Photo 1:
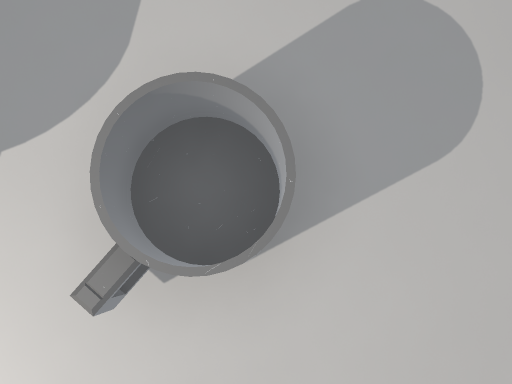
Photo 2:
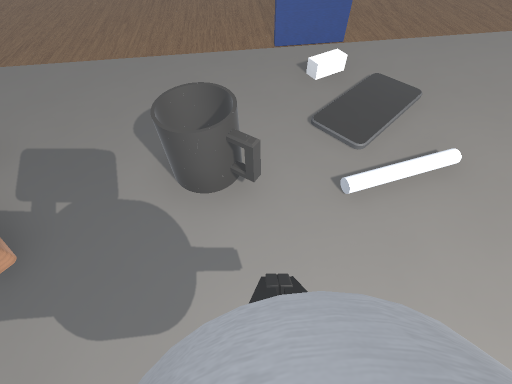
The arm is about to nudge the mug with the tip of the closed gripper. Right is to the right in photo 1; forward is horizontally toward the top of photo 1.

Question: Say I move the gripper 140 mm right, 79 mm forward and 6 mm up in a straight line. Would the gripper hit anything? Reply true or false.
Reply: true
